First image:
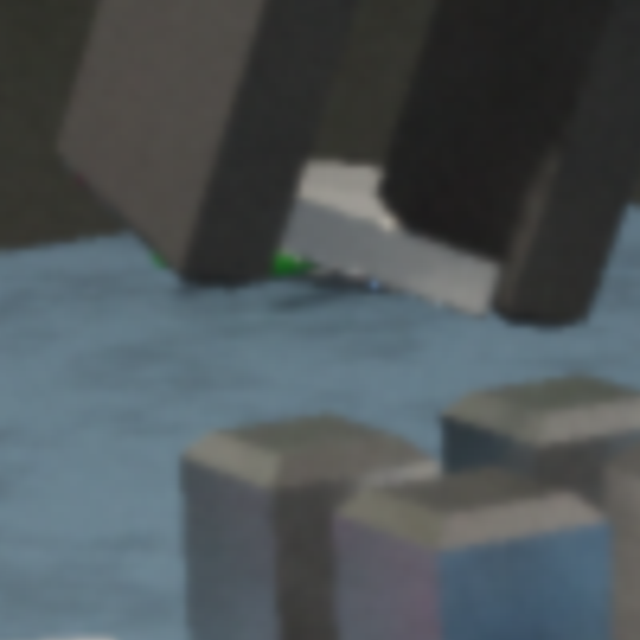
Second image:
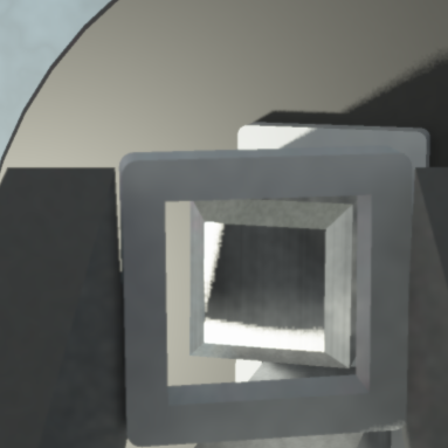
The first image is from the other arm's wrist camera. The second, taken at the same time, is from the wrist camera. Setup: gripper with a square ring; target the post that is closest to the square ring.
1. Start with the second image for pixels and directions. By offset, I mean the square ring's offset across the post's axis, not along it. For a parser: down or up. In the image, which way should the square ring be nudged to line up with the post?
down
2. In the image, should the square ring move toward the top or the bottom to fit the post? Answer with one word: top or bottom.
bottom
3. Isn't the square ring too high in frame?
Yes
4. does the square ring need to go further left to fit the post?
yes
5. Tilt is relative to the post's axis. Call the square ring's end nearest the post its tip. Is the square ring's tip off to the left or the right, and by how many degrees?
The left, 22.9°
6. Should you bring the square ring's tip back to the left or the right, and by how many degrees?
The right, 22.9°
